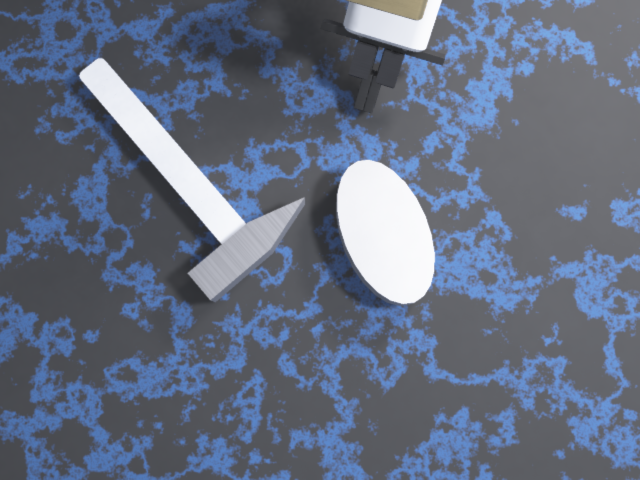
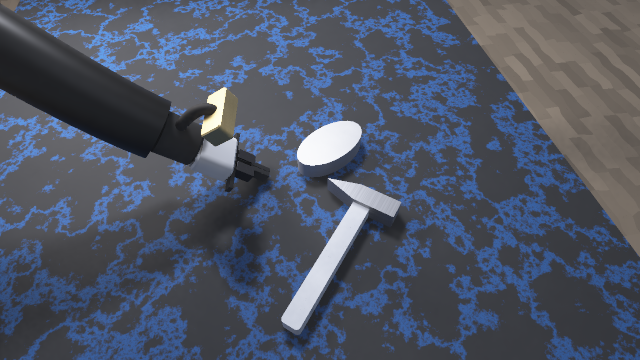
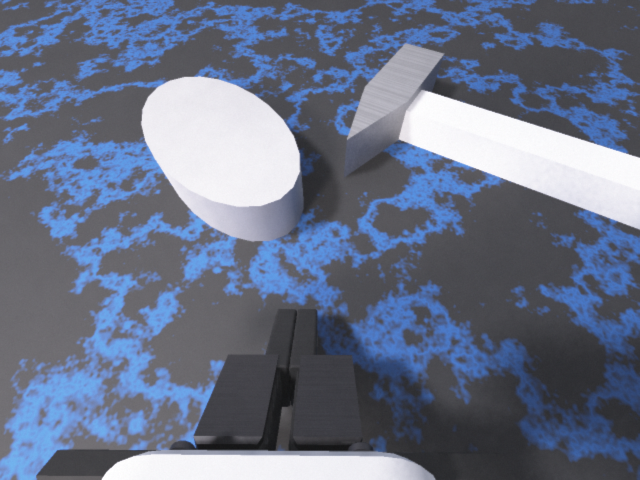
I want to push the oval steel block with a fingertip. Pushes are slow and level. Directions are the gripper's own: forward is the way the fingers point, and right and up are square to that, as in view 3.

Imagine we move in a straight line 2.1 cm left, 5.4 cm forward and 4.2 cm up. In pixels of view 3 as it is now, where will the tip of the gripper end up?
(262, 190)

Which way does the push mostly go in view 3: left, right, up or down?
up

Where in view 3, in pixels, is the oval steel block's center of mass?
(223, 151)

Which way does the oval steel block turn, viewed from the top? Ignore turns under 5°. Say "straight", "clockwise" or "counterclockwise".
counterclockwise

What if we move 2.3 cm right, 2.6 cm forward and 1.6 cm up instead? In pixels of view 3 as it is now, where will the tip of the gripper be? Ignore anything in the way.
(352, 261)
